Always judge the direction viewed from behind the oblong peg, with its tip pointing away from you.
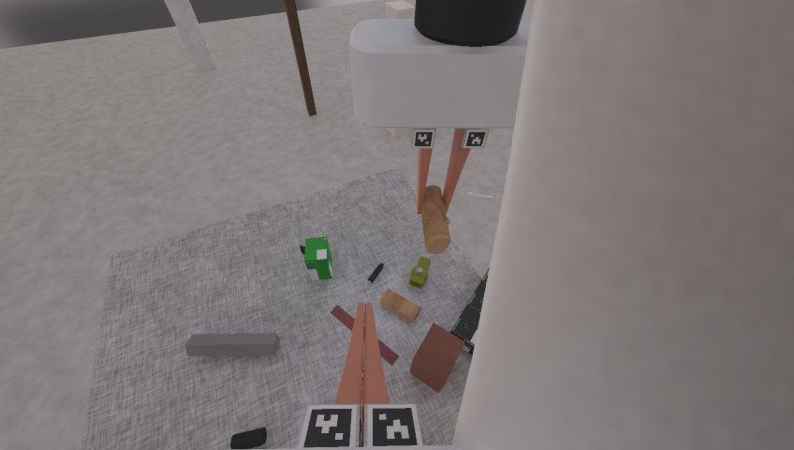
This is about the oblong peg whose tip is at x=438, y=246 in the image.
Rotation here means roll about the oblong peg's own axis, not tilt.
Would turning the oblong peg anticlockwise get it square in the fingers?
No
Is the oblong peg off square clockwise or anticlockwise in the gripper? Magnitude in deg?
11° anticlockwise
